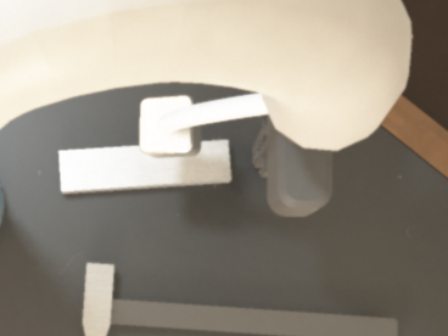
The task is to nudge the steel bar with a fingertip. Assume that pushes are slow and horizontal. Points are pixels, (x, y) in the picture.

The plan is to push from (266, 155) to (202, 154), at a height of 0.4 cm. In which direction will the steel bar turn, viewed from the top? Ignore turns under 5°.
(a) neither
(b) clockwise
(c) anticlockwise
a
